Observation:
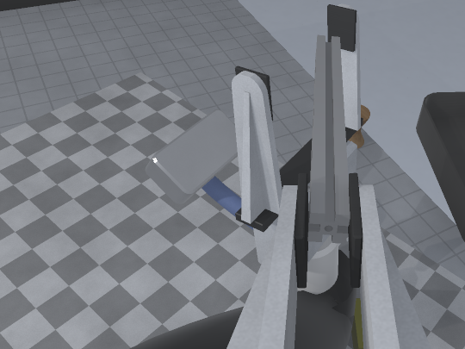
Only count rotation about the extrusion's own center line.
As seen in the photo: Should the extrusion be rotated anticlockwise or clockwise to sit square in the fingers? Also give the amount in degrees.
6° anticlockwise
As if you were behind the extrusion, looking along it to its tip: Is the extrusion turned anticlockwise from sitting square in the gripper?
No
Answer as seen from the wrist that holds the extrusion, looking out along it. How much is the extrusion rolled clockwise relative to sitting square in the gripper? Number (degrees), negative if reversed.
+6
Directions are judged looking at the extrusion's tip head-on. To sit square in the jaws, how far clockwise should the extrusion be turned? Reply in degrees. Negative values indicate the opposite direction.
+6
